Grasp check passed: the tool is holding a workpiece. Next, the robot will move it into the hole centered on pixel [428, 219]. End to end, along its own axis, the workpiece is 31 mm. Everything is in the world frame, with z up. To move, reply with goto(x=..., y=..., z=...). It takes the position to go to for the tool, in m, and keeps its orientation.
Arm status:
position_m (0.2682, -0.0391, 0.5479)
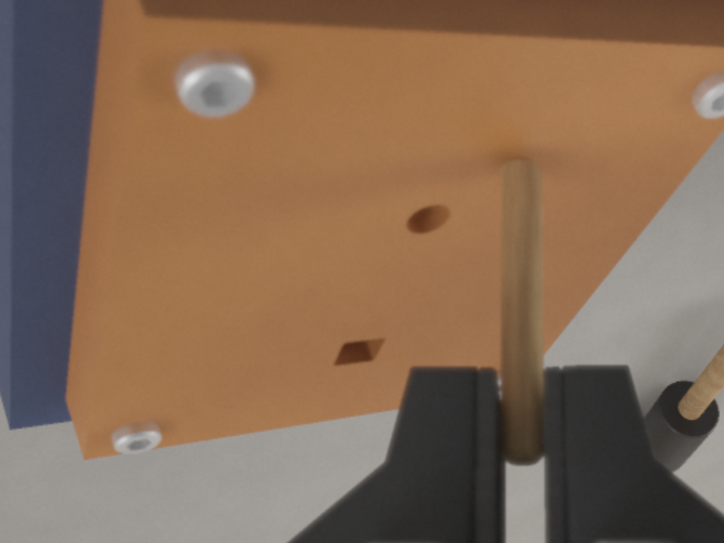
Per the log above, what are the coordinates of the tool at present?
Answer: (0.2682, -0.0391, 0.5479)

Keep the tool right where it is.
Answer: goto(x=0.2682, y=-0.0391, z=0.5479)
